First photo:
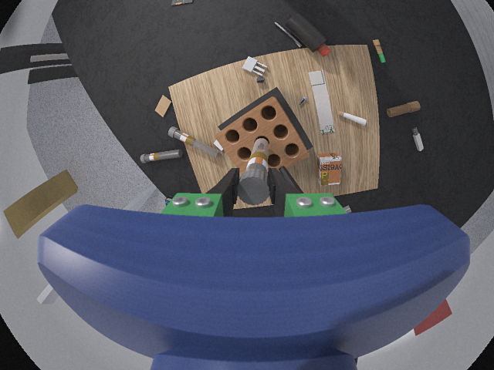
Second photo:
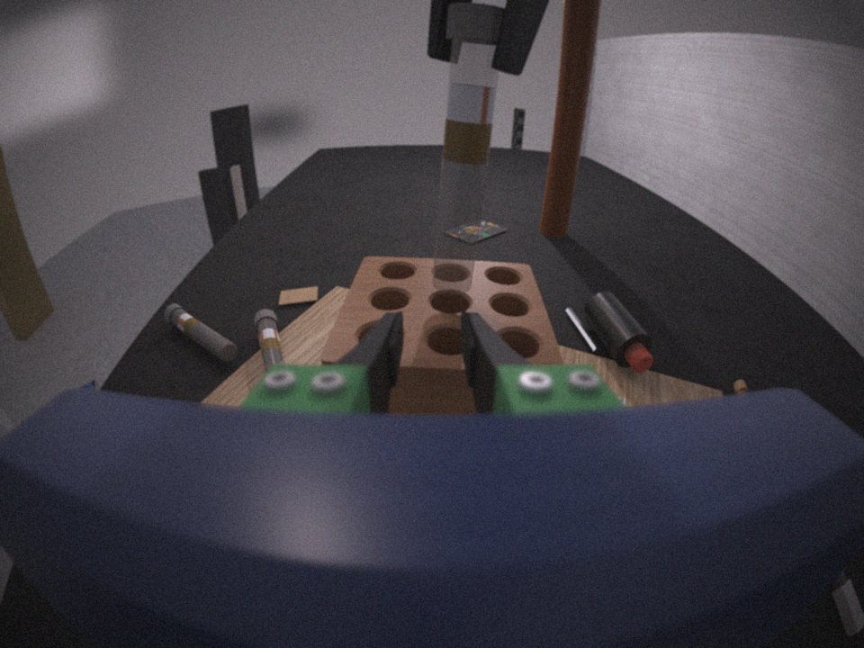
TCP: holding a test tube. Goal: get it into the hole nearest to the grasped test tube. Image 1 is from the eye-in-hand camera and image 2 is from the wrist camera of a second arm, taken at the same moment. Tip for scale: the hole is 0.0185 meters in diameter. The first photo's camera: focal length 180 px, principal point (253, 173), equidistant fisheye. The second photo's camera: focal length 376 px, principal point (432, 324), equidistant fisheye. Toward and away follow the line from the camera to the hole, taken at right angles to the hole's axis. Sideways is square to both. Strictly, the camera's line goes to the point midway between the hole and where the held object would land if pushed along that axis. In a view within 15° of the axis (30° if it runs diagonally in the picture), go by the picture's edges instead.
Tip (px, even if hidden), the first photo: (261, 144)
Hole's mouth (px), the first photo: (262, 143)
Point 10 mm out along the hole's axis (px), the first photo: (261, 145)
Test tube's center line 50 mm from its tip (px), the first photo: (259, 157)
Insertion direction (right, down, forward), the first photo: [0.14, -0.40, 0.90]
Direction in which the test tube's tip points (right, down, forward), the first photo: [0.09, -0.41, 0.91]
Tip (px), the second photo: (451, 285)
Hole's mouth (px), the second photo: (450, 300)
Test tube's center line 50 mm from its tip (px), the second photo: (463, 179)
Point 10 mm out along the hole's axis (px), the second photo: (451, 282)
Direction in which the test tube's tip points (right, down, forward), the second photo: [-0.07, 0.79, 0.61]
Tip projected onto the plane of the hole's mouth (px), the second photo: (450, 300)
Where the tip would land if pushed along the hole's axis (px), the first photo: (262, 143)
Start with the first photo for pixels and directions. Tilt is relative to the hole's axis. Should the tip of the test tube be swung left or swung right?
It should be swung right.
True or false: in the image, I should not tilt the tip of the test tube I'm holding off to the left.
True
